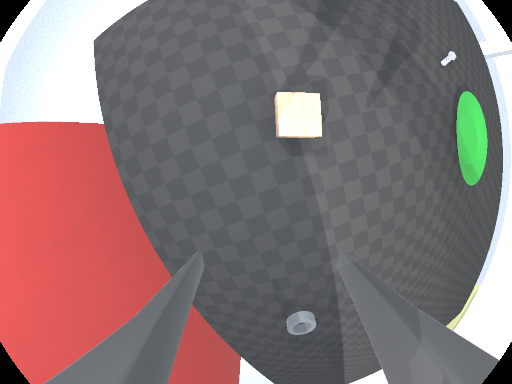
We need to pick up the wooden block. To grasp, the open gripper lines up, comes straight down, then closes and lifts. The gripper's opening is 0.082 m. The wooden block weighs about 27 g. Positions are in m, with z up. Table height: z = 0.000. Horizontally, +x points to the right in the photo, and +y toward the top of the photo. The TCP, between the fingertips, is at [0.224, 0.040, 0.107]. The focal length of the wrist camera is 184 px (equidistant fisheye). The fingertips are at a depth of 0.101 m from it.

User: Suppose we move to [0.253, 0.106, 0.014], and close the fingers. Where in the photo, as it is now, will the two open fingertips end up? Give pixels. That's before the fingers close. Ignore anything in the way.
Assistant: [253, 143] and [333, 147]

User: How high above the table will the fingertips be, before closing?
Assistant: 0.014 m

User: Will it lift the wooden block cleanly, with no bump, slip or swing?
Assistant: No.
